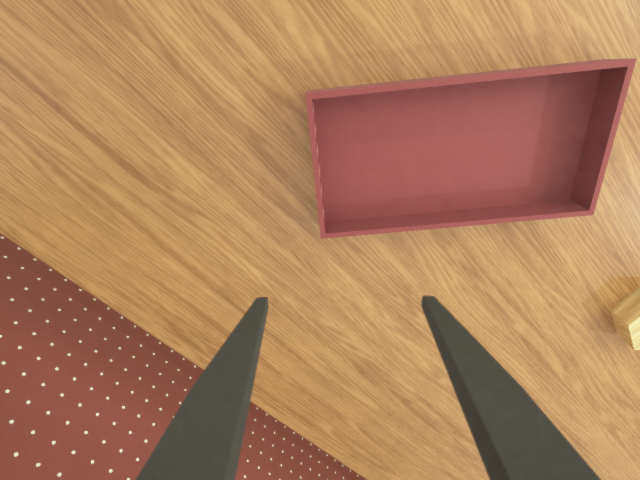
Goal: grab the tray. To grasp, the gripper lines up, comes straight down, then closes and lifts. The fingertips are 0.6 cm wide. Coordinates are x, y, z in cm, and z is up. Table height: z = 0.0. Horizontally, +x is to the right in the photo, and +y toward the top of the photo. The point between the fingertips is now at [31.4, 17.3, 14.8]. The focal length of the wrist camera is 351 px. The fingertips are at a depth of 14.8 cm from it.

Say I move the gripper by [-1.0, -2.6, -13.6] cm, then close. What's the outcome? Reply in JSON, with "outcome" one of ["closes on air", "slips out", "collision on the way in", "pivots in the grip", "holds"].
{"outcome": "collision on the way in"}
